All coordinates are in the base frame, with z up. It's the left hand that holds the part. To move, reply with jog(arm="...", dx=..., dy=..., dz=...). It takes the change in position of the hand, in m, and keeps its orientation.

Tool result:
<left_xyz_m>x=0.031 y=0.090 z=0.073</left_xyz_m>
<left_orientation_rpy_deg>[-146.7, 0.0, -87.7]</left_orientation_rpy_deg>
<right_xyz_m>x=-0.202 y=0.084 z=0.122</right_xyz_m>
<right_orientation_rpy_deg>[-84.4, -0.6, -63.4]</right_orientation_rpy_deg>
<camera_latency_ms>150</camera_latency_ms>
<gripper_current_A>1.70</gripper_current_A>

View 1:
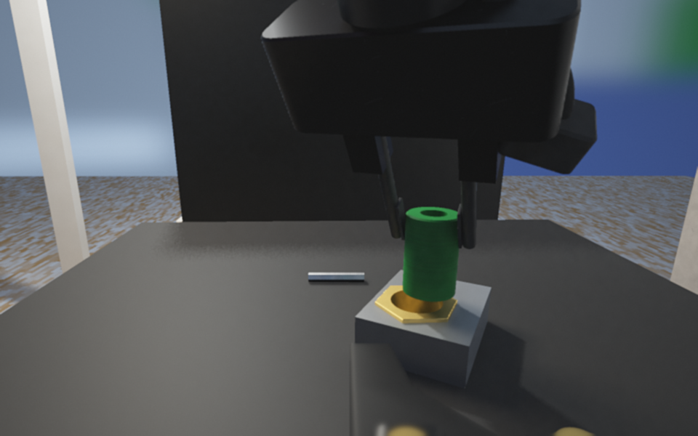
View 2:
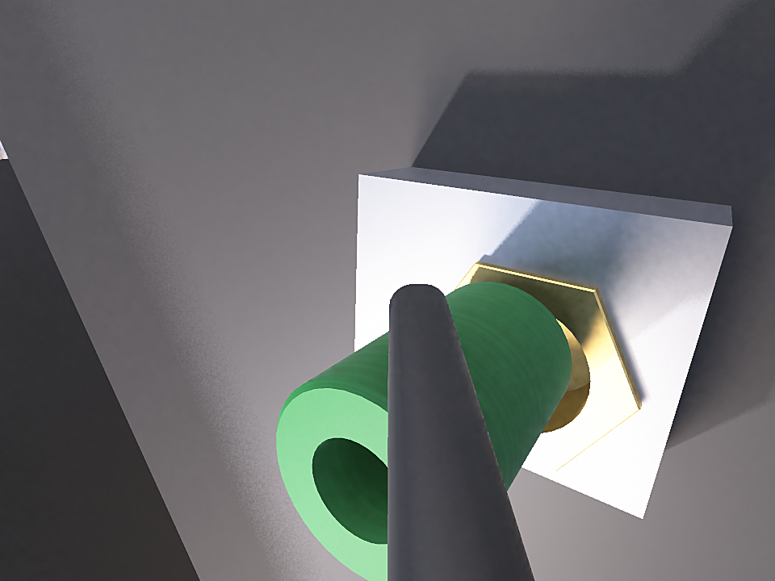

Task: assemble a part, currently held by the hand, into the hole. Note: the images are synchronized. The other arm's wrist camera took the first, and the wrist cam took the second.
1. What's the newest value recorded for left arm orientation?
[-146.7, 0.0, -87.7]
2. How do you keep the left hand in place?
jog(arm="left", dx=0.000, dy=0.000, dz=0.000)
